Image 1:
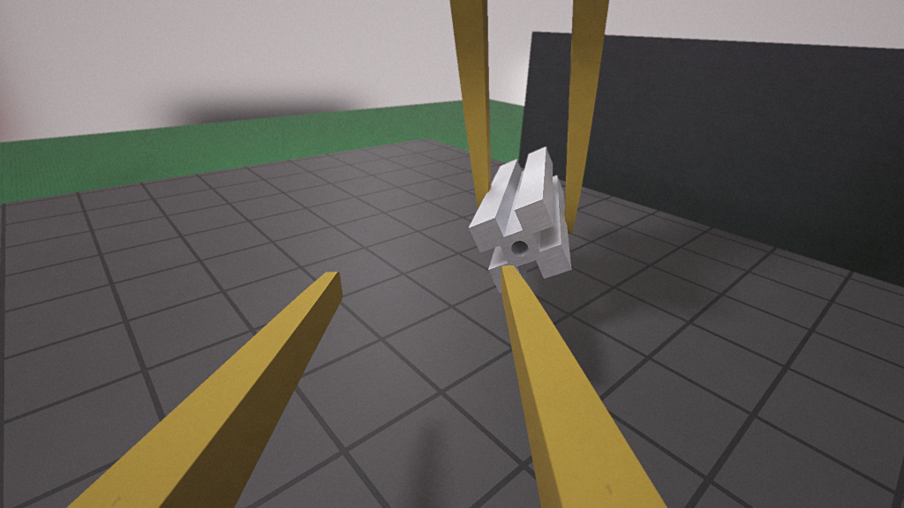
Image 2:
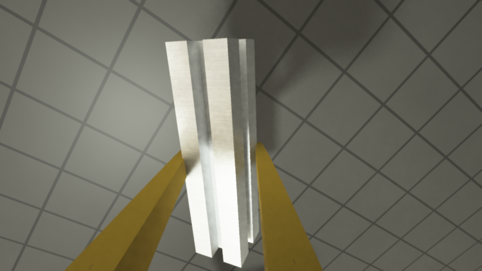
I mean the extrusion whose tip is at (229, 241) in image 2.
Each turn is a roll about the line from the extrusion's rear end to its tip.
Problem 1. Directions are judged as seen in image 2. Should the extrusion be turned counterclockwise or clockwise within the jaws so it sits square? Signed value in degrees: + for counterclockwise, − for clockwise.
22
